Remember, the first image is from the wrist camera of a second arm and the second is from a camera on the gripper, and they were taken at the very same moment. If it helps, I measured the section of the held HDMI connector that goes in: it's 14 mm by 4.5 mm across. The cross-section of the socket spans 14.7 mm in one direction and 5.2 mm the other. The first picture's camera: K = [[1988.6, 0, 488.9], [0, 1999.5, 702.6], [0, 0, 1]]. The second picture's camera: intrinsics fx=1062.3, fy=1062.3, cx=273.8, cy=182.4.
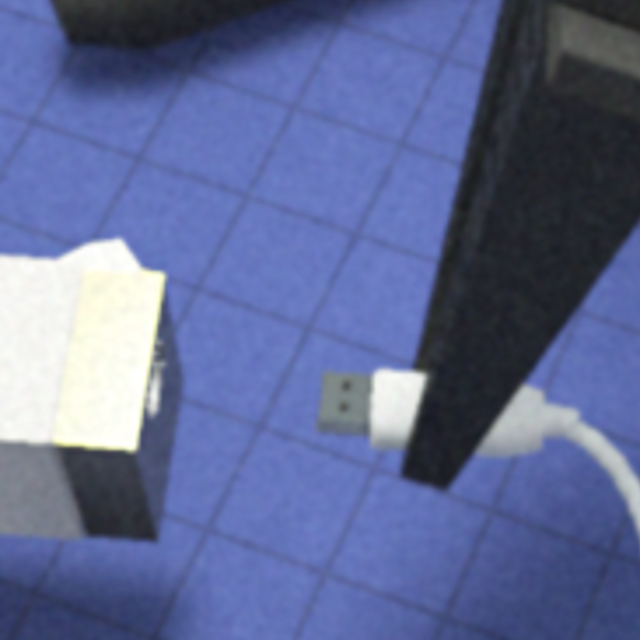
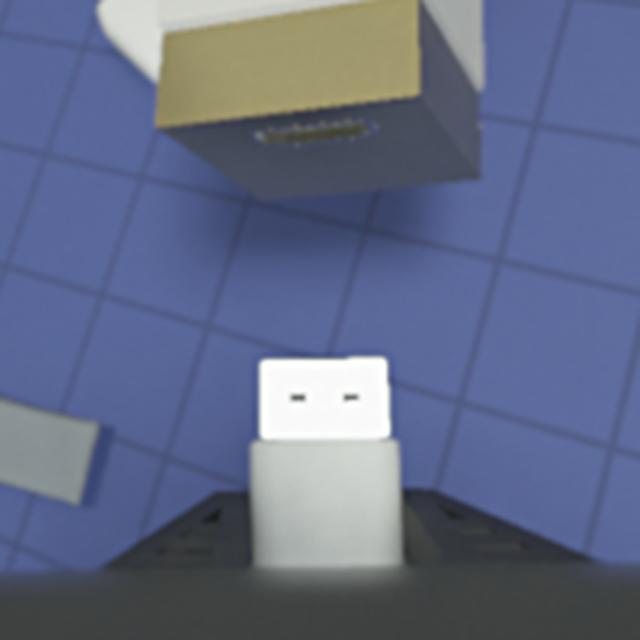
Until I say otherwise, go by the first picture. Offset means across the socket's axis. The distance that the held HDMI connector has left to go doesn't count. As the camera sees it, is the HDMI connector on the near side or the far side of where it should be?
the far side

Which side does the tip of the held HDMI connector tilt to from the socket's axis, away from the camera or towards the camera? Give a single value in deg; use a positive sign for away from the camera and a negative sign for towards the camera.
-2

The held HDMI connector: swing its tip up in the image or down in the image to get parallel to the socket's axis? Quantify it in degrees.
Up, 1°

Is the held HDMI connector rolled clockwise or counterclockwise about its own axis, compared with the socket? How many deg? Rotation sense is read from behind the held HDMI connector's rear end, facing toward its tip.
Clockwise, 24°

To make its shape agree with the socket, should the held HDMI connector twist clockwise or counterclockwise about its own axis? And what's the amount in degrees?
Counterclockwise, 24°
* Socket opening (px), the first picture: x=155, y=380
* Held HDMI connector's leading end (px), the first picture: x=319, y=405
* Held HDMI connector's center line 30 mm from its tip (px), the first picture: x=496, y=417
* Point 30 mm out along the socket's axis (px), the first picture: x=334, y=395
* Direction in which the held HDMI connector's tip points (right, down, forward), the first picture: [-1.00, -0.06, -0.04]
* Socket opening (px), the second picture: x=315, y=134
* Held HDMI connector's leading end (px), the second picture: x=322, y=362
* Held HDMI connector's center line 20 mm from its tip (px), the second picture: x=327, y=540
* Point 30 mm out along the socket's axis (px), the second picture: x=311, y=380
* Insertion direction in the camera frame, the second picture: [0.03, -0.95, 0.30]
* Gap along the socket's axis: 27.4 mm
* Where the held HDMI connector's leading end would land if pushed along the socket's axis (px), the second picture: x=325, y=143
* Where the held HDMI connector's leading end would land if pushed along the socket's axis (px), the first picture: x=158, y=392

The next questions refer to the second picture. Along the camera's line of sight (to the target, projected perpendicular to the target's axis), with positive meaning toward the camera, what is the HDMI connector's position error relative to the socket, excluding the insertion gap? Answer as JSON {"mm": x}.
{"mm": -3.5}

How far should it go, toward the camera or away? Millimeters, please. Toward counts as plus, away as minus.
+3.5 mm

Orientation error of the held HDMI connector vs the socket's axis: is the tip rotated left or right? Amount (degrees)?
Left, 2°

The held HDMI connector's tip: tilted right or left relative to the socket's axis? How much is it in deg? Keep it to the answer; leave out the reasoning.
Left, 2°
